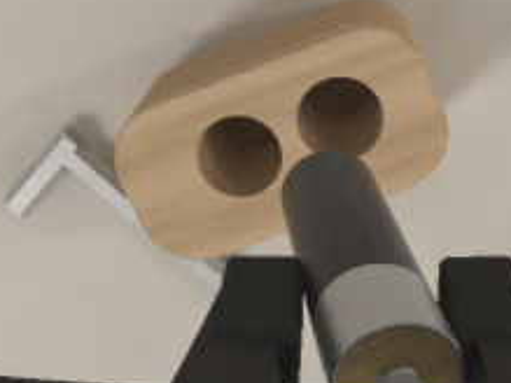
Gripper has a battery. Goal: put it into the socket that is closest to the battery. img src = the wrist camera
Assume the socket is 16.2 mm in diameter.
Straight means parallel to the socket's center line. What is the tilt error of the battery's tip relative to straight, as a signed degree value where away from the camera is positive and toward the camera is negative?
-2°
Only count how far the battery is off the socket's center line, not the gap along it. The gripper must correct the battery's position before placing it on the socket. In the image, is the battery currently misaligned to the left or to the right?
To the left
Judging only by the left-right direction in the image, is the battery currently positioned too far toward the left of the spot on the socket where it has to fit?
Yes
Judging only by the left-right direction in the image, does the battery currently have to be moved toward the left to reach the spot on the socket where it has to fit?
No
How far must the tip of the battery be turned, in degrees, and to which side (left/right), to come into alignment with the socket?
8 degrees, right
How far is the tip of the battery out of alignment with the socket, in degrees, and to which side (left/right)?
8 degrees, left
